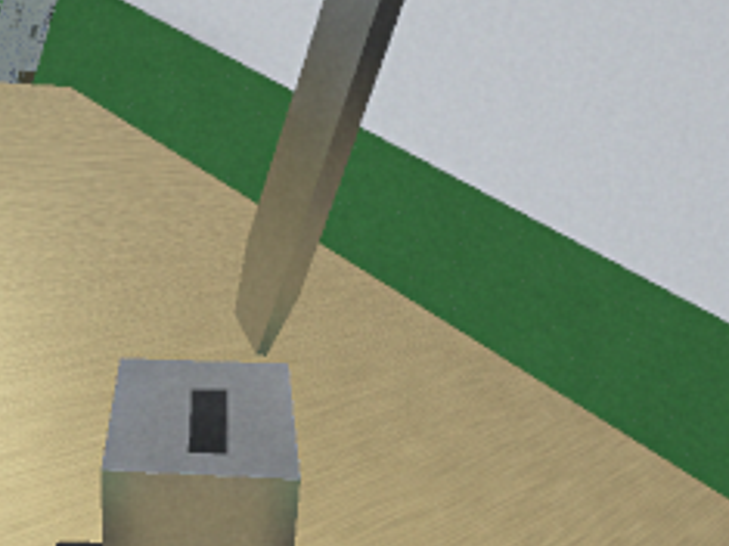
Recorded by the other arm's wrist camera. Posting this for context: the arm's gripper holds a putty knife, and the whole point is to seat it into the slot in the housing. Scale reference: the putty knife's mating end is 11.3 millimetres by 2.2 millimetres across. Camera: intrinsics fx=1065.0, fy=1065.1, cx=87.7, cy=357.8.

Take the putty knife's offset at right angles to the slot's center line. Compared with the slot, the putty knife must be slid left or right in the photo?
Left
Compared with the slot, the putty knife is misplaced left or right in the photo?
Right
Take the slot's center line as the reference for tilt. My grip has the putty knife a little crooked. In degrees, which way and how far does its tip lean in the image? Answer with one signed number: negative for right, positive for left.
14°
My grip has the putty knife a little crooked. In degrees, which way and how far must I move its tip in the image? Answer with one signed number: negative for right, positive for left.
-14°
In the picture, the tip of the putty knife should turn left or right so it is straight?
right
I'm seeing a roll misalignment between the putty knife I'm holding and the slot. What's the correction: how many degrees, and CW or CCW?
16° CW
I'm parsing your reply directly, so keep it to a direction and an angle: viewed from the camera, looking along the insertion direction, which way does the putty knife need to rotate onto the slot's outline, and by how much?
clockwise 16°
